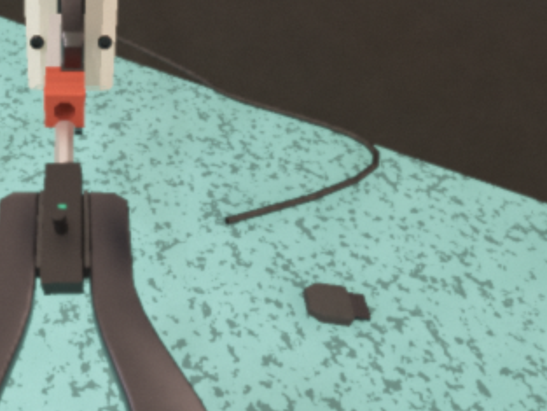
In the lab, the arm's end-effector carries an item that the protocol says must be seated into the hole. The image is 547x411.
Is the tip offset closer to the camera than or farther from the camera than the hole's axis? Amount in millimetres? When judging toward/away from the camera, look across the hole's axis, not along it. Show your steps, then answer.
Tip at (64, 126), hole at (64, 111)
Gap along the axis ≈ 0.7 mm
Pushed straight in, it lands at (64, 124)
Its miss has a component of 12.8 px farther from the camera
Scale that way ≈ 4.11 px/mm
Offset = 12.8 / 4.11 = 3.1 mm
So: farther, 3.1 mm
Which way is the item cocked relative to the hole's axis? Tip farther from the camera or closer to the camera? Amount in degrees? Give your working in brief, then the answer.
If it were straight, the item would be seen about 33° from end-on
It's seen about 51° from end-on
Its tail end leans 51 - 33 = 18° farther from the camera, so its tip points closer to the camera
So: closer, 18°
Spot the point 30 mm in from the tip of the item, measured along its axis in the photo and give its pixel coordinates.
(62, 261)
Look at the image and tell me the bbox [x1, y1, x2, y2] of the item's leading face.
[55, 120, 74, 131]
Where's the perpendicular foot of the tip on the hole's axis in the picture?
(64, 113)
